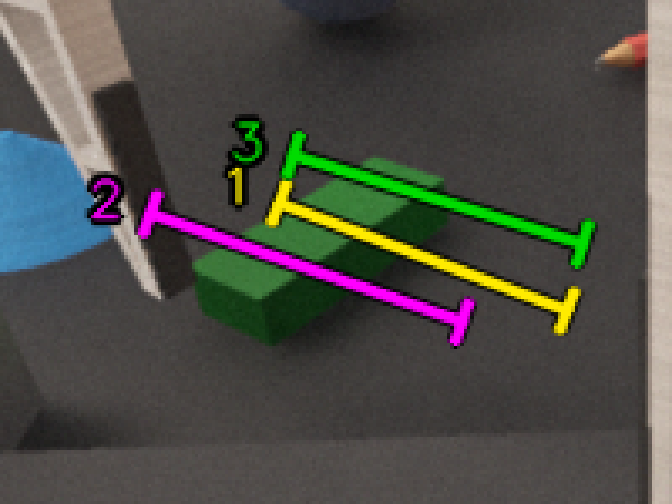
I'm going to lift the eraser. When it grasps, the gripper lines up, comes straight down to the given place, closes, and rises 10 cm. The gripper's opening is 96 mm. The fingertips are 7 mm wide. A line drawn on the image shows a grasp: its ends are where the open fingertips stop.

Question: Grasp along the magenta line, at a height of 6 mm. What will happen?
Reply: It's held firmly, and lifts cleanly.
